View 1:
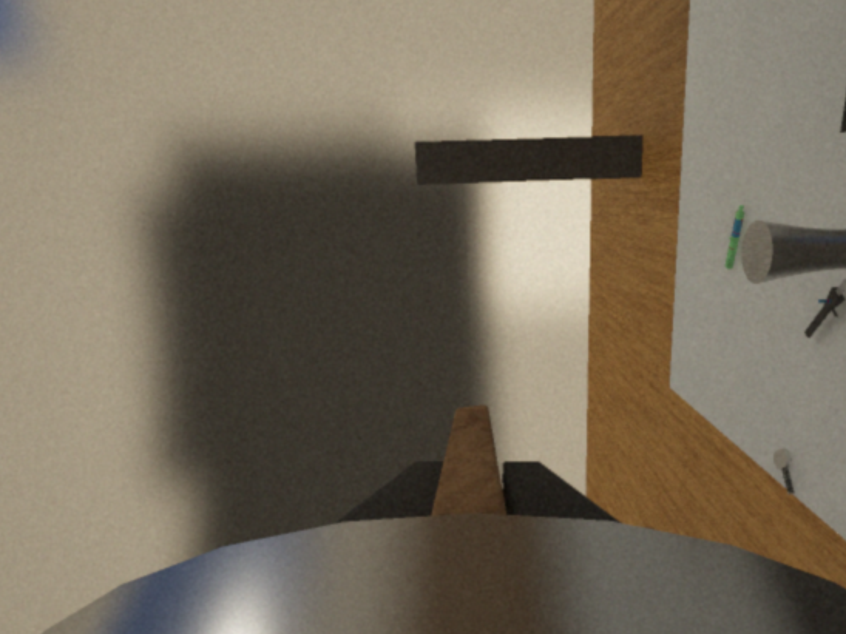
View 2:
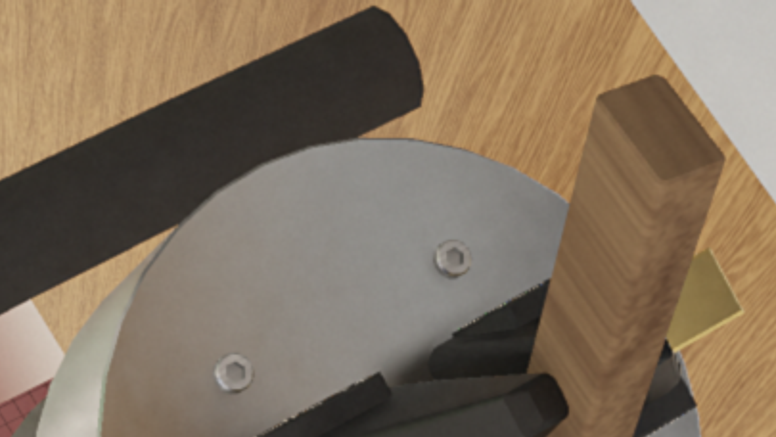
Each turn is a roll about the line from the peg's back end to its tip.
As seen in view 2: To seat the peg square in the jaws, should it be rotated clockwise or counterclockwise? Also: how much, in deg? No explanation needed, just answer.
Counterclockwise, 7.7°

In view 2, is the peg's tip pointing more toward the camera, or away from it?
Toward
